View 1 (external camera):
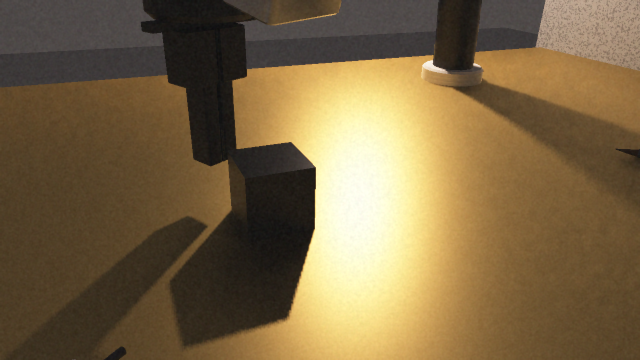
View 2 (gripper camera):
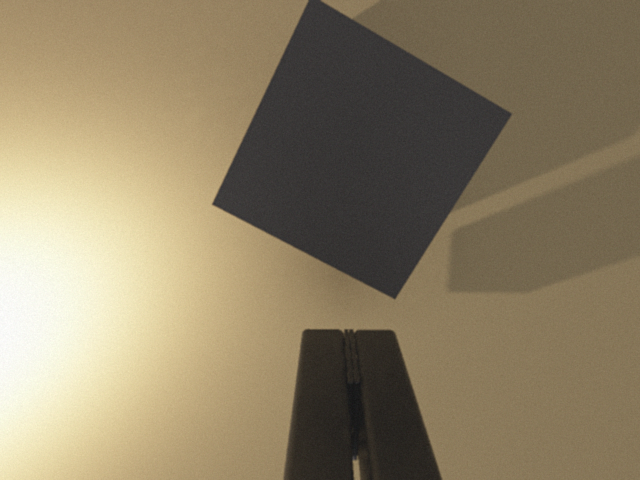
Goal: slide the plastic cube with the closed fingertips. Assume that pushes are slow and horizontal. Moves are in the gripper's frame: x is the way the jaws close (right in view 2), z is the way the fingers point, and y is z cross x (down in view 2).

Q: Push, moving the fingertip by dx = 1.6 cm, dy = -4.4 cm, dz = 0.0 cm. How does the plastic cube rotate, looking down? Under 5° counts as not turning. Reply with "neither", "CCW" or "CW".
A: CCW

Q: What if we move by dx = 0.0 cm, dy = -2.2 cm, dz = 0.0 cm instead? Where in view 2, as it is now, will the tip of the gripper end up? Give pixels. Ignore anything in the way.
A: (349, 291)

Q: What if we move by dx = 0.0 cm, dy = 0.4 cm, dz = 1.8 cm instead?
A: (345, 343)

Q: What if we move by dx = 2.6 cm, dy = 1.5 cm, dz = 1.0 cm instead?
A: (426, 387)

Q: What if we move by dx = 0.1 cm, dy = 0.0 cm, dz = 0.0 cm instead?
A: (351, 363)
